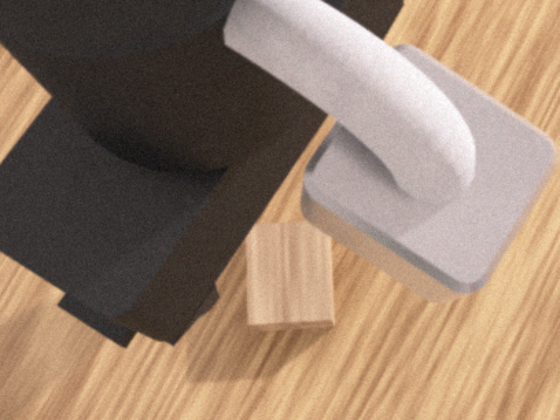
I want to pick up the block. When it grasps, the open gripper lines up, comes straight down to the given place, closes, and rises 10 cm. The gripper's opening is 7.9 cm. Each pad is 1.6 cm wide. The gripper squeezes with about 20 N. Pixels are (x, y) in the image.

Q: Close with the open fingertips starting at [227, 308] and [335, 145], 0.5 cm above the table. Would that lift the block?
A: No
